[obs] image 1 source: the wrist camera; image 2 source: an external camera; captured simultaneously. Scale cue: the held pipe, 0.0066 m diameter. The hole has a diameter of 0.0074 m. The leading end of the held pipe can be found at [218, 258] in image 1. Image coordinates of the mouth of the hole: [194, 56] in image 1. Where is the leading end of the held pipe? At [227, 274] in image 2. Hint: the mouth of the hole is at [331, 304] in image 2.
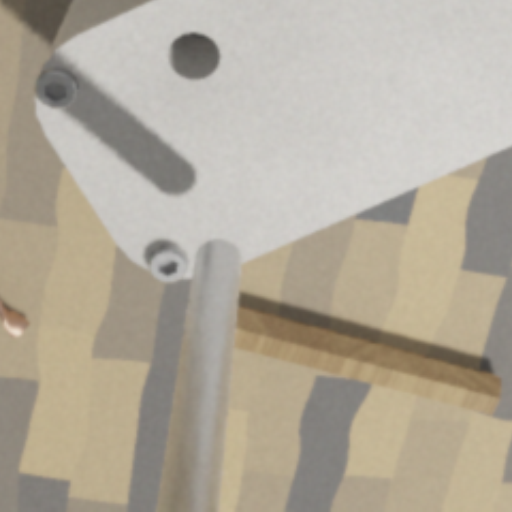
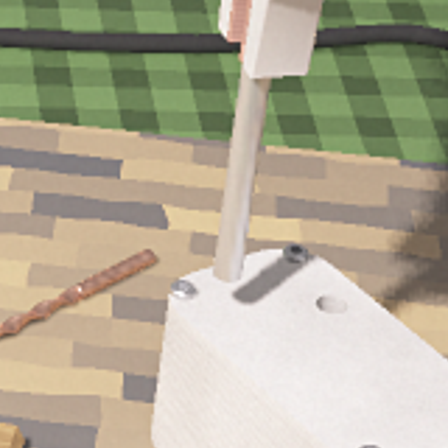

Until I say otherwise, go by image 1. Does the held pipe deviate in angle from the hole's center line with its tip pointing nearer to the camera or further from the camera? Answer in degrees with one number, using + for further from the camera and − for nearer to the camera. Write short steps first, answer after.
Tip at [218, 258]
30 mm back along its center line: [201, 400]
If it were straight, that would be at [204, 400]
The difference has a component of 0.6 px further from the camera
At about 6.83 px/mm, that's 0.6 / 6.83 = 0.1 mm
Its tail end leans asin(0.1 / 30) = 0° that way
Answer: 0
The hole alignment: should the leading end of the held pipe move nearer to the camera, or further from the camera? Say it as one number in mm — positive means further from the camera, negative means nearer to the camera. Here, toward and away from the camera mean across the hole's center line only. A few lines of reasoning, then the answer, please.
Image 1: tip at [218, 258], hole at [194, 56]
Image 2: tip at [227, 274], hole at [331, 304]
Let g be the gap along the axis, d the offset away from image 1's camera, and s the offset to the right in image 1
s ≈ 7.1 mm
In image 1 it looks 27.6 mm out along the axis: 0.41 g + 0.91 d - 0.05 s = 27.6
In image 2 it looks 2.6 mm out along the axis: 0.82 g - 0.1 d - 0.56 s = 2.6
Solving: g = 11.2 mm, d = 25.7 mm
Answer: -25.7
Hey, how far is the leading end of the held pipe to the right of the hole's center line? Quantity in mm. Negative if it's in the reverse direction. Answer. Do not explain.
7.1
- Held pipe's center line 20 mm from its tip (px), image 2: [238, 198]
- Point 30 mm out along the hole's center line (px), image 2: [351, 195]
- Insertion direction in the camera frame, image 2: [-0.08, 0.83, 0.55]
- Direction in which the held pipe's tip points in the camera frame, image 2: [-0.08, 0.84, 0.54]
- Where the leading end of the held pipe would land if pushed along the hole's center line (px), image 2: [221, 314]
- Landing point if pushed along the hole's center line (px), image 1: [222, 217]
